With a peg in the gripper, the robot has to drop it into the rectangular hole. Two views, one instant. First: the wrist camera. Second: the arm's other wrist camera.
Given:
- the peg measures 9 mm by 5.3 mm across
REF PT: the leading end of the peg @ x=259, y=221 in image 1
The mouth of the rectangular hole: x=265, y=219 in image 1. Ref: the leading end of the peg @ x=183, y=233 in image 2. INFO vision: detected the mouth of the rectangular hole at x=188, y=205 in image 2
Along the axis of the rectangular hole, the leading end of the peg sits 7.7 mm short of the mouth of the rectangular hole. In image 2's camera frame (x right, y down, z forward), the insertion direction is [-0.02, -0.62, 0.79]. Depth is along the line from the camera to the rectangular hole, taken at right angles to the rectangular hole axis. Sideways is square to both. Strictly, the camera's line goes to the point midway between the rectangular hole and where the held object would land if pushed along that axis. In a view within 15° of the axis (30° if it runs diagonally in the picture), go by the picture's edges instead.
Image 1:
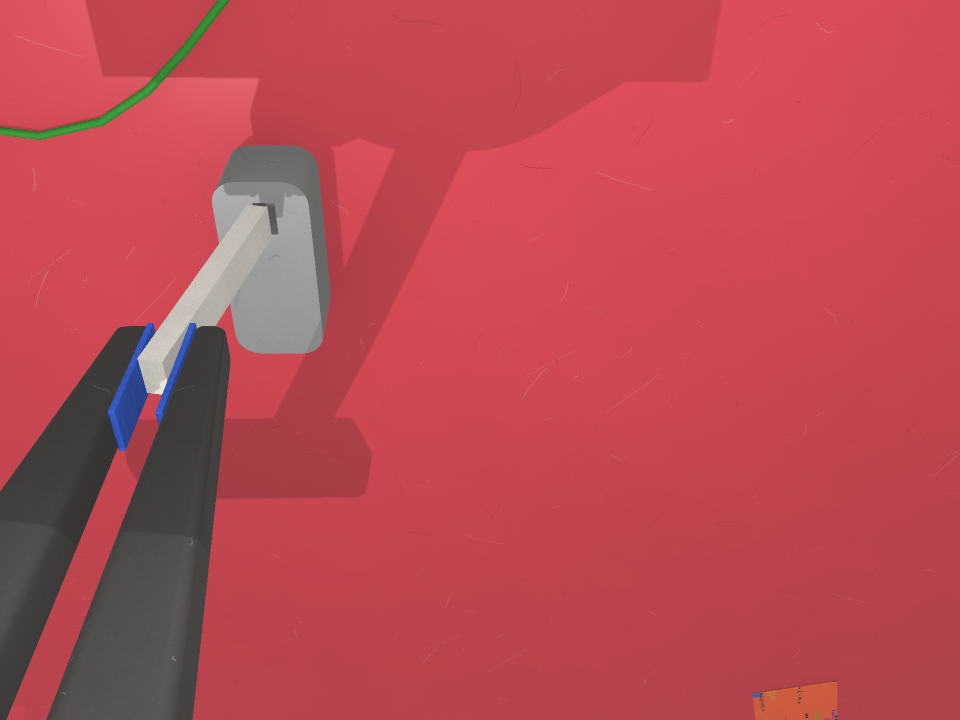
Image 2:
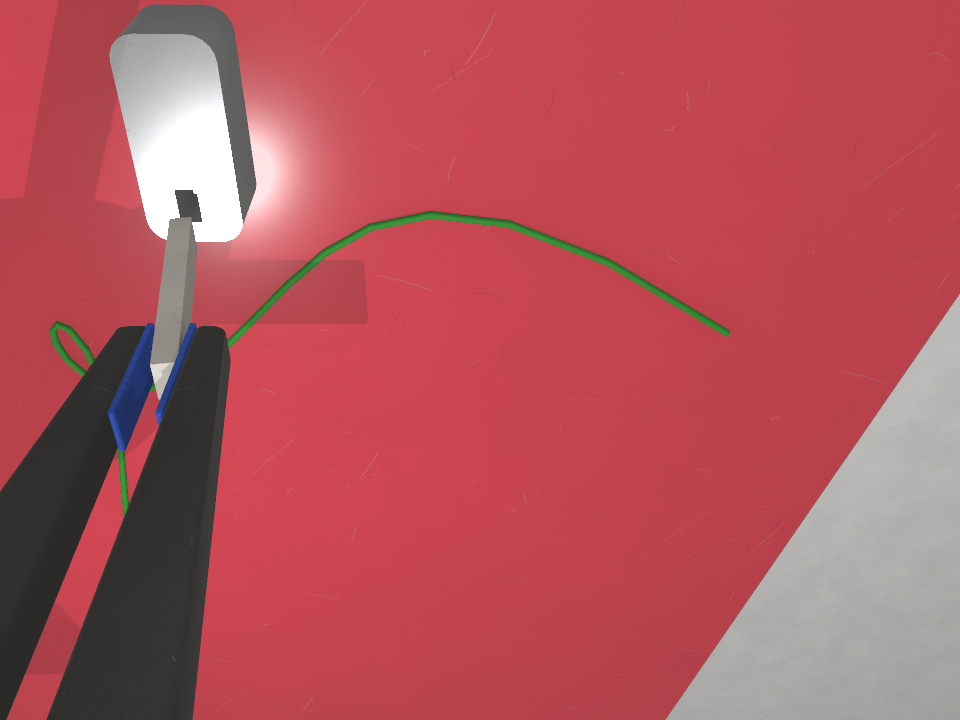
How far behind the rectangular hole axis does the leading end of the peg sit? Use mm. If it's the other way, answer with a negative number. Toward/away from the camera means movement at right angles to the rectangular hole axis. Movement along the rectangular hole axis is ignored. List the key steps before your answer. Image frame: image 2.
Image 2: leading end at x=183, y=233, rectangular hole at x=188, y=205
Image 1: leading end at x=259, y=221, rectangular hole at x=265, y=219
Let g be the gap along the axis, d the offset away from image 2's camera, and s the offset to the right in image 2
s ≈ 1.7 mm
In image 2 it looks 6.9 mm out along the axis: 0.54 g + 0.84 d - 0.01 s = 6.9
In image 1 it looks 1.0 mm out along the axis: 0.52 g - 0.85 d - 0.11 s = 1.0
Solving: g = 7.7 mm, d = 3.3 mm
So: +3.3

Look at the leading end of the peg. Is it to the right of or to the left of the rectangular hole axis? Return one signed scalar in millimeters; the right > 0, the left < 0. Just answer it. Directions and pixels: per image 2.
+1.7

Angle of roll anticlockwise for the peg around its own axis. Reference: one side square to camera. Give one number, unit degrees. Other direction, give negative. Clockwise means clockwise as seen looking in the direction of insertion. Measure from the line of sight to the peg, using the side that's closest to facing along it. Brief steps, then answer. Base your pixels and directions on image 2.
Across its leading end, its midline runs from x=172, y=234 to x=194, y=232
Square to the camera, that would run from x=172, y=232 to x=194, y=234
So it's rolled about 15° anticlockwise
So: +15

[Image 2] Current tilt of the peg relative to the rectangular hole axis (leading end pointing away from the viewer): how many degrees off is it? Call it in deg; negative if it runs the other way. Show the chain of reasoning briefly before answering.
Leading end at x=183, y=233
50 mm back along its center line: x=171, y=346
If it were straight, that would be at x=129, y=352
The difference has a component of 19.5 px toward the viewer
At about 3.56 px/mm, that's 19.5 / 3.56 = 5.5 mm
Its rear end leans asin(5.5 / 50) = 6° that way, so its leading end points away from the viewer
So: +6

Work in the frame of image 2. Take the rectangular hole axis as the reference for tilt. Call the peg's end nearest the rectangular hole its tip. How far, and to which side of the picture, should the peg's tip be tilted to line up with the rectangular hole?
8° to the right

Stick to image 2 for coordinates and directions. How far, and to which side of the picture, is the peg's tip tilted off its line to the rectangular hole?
8° to the left
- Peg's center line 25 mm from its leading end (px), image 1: x=222, y=275
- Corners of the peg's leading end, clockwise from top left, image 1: x=247, y=204, x=267, y=206, x=271, y=237, x=252, y=235
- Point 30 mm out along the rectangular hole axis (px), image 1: x=245, y=281
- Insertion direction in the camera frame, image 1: [-0.02, -0.62, 0.79]
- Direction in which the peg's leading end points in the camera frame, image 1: [0.16, -0.62, 0.77]
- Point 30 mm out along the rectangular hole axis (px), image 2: x=159, y=268
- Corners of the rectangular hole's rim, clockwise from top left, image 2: x=174, y=189, x=196, y=189, x=202, y=221, x=180, y=221
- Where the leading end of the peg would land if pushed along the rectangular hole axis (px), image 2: x=190, y=218
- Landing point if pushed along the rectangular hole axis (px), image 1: x=264, y=206

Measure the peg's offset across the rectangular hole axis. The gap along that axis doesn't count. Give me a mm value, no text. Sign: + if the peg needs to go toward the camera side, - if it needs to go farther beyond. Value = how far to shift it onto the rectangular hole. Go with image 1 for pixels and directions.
-3.5
